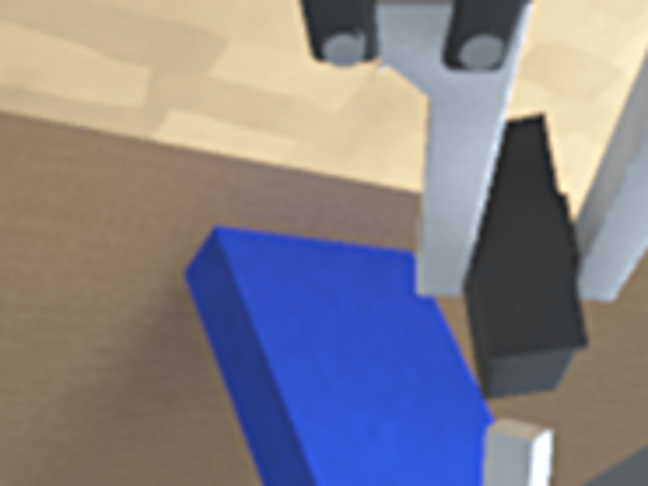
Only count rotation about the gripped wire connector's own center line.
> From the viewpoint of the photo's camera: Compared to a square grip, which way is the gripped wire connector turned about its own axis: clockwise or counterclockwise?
counterclockwise

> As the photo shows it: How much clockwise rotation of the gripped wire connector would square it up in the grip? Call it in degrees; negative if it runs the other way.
9.6
